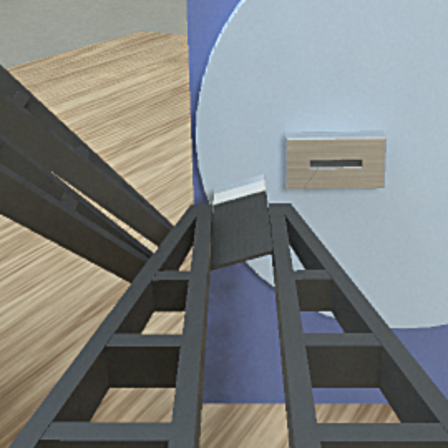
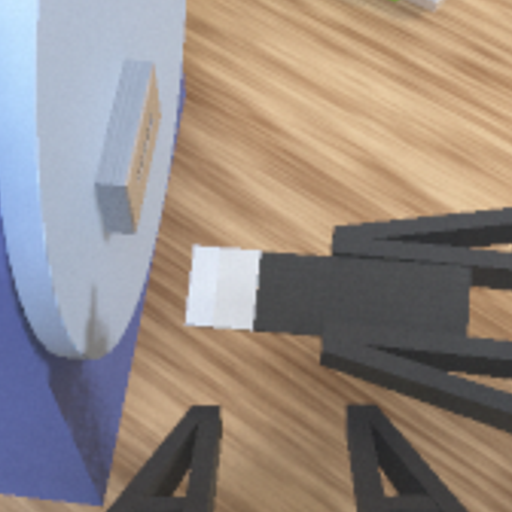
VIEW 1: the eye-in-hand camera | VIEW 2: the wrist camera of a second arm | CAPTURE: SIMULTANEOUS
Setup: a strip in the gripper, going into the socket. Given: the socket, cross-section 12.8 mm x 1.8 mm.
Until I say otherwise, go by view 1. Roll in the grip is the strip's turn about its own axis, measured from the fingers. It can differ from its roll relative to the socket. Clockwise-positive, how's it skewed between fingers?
-15.9°
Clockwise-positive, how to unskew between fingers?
+15.9°
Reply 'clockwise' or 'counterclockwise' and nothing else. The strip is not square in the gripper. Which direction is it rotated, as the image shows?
counterclockwise
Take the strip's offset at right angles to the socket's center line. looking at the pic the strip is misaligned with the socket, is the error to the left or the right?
to the left
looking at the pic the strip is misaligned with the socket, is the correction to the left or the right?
to the right
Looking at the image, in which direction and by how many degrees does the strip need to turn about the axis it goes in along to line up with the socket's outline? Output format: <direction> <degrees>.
clockwise 15.9
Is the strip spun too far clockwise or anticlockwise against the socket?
anticlockwise
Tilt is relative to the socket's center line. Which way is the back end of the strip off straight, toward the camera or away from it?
Toward the camera, by 2.5°.
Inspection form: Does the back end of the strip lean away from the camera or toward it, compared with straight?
The back end leans 2.5° toward the camera.
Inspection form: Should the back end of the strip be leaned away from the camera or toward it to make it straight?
The back end should be leaned 2.5° away from the camera.
